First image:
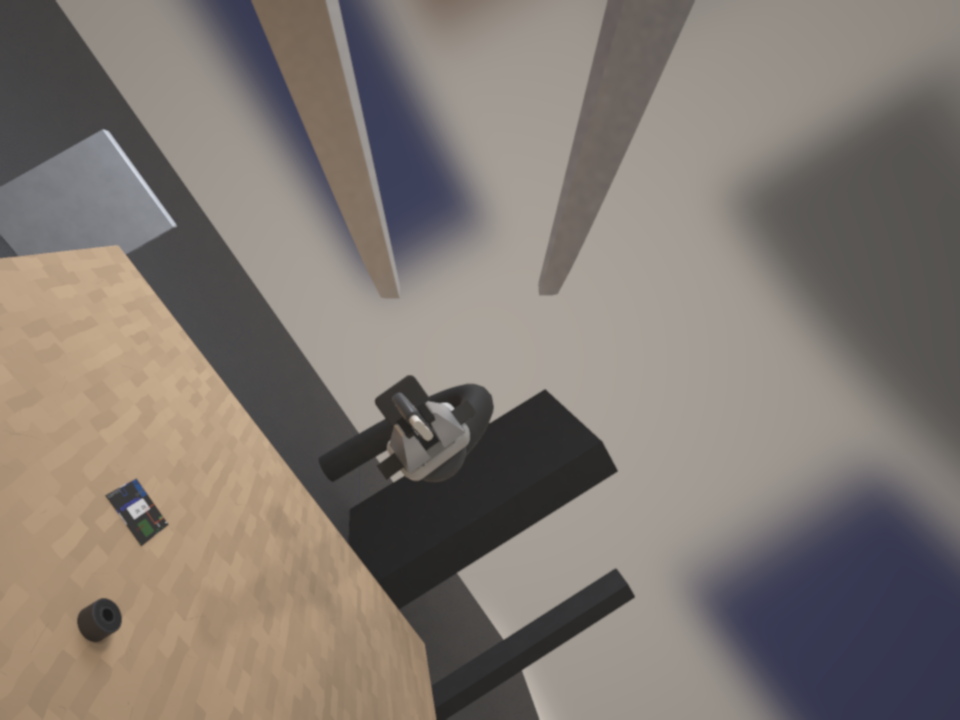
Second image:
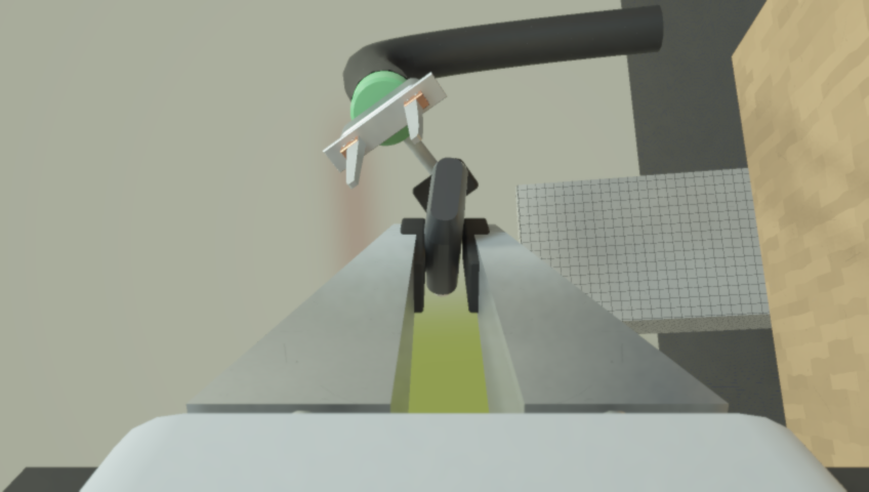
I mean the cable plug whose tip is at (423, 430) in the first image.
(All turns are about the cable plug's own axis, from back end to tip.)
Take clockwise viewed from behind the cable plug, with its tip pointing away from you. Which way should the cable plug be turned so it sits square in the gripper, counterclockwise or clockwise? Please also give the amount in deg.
Counterclockwise, 6.4 degrees
